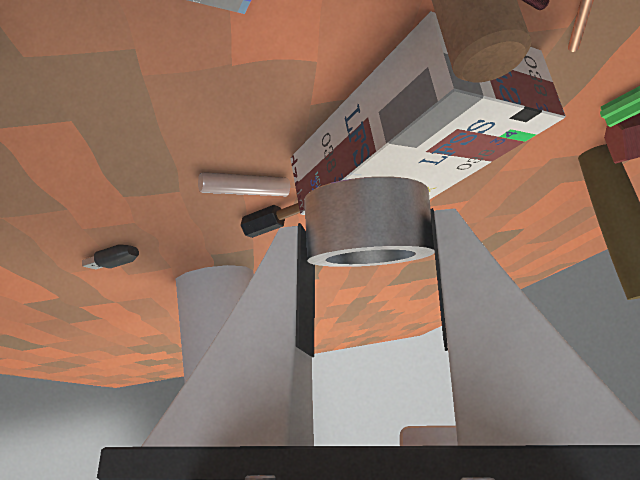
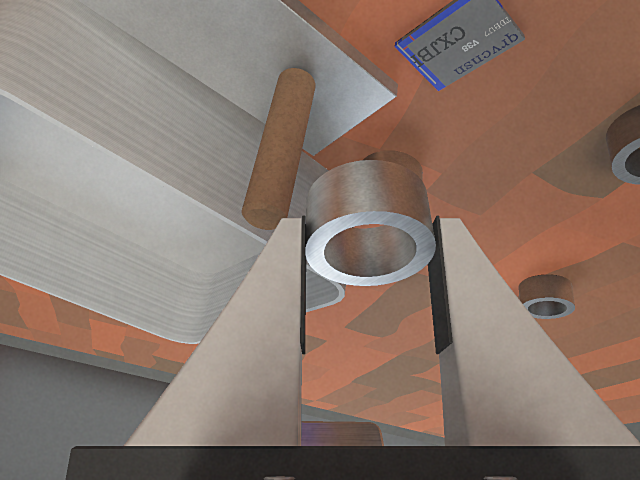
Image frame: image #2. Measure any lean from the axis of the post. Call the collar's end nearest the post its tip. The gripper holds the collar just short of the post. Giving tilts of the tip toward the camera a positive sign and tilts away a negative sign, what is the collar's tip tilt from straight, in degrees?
-5.9°
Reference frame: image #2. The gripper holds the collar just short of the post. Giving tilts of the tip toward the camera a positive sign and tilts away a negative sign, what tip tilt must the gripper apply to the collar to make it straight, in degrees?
+5.9°
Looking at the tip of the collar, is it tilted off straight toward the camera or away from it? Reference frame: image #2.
Away
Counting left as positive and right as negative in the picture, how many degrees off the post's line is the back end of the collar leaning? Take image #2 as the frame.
-7.5°
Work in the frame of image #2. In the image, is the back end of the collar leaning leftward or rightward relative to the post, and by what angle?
Rightward, 7.5°
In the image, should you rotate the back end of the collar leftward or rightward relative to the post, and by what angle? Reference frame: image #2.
Leftward, 7.5°
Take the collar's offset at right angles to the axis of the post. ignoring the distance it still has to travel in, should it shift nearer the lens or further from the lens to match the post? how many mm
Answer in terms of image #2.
further from the lens, 28 mm
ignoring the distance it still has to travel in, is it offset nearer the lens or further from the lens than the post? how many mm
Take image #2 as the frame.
nearer the lens, 28 mm
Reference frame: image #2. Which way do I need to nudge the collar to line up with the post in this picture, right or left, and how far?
Left, 25 mm
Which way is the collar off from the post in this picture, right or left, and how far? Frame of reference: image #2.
Right, 25 mm
